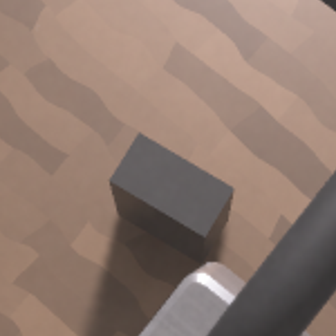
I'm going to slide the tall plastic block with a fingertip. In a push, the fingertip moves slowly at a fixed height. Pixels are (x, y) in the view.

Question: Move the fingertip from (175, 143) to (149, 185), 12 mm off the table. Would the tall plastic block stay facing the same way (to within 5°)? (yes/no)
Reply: no
